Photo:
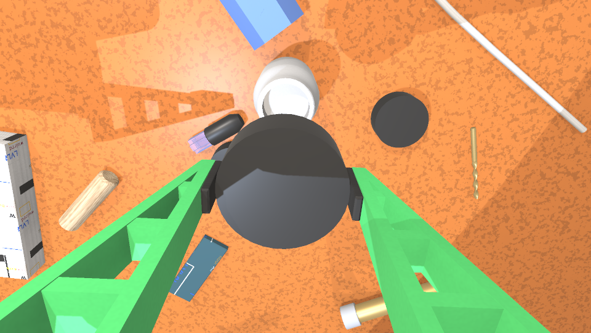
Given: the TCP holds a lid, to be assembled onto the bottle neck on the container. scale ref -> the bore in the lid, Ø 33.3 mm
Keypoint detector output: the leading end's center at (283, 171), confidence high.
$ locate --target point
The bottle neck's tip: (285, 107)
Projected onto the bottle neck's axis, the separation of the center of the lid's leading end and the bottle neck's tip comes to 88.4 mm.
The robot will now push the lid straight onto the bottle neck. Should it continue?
Yes. It's lined up and straight, so guide it straight on.

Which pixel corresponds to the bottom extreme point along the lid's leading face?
(284, 222)

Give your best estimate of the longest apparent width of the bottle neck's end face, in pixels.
55

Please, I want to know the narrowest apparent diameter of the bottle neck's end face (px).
54

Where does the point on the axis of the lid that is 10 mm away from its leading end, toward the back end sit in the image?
(283, 184)

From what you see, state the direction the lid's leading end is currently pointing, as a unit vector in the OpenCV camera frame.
[-0.02, -0.39, 0.92]

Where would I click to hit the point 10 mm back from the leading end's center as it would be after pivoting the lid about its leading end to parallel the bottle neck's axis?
(283, 184)

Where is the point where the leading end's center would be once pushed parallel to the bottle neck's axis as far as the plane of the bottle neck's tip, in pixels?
(286, 106)

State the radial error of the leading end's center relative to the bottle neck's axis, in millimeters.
0.6
